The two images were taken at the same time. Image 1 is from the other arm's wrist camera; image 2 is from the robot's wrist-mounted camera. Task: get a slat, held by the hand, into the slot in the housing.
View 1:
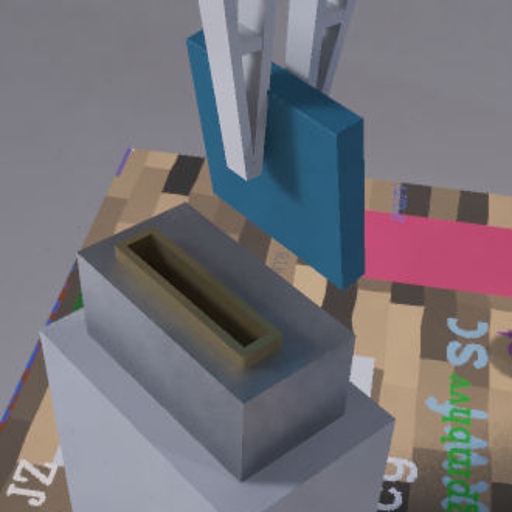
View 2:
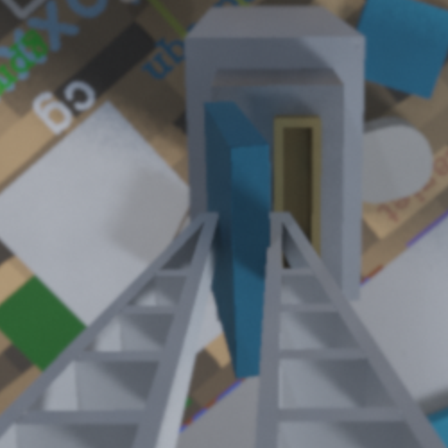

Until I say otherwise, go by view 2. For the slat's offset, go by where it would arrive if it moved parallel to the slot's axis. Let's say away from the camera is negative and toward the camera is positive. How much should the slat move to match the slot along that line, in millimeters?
-9.5 mm

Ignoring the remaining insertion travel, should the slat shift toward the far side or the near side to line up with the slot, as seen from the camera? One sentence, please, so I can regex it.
It should shift toward the far side.

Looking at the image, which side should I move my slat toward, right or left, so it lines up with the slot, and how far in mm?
Right, 17.9 mm

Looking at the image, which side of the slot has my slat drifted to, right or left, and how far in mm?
Left, 17.9 mm

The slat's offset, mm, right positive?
-17.9 mm

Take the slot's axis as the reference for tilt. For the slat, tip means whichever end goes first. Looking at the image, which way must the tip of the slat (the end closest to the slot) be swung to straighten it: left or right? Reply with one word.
right

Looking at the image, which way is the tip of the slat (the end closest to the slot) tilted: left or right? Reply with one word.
left

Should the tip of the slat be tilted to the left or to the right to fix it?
The tip should be tilted to the right.
